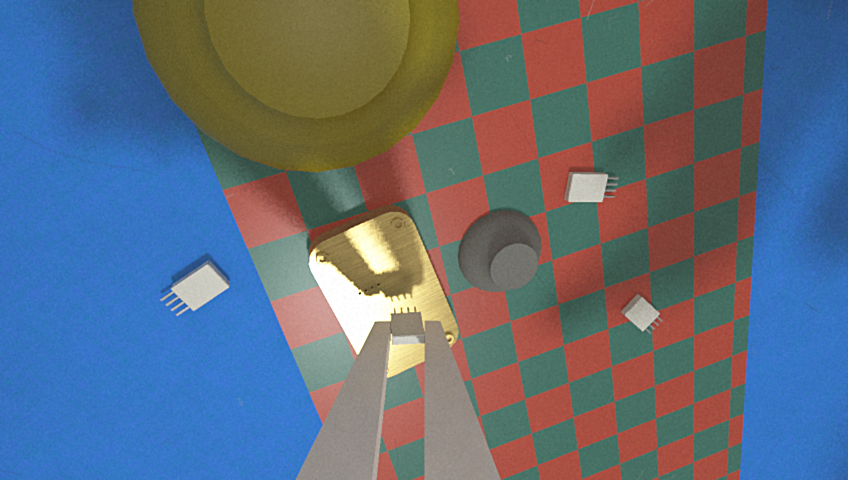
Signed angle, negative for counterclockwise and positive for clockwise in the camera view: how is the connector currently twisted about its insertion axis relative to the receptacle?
21°
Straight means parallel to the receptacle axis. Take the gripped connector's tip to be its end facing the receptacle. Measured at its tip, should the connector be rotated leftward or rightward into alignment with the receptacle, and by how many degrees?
Leftward, 8°
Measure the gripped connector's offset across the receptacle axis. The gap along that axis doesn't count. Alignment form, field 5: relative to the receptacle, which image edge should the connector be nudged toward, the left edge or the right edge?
Left edge
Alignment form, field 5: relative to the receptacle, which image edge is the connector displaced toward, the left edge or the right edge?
Right edge
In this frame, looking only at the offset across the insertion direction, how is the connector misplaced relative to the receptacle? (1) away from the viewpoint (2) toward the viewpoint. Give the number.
1
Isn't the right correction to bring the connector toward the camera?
Yes
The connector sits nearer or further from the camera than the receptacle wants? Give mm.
Further, 11.0 mm.
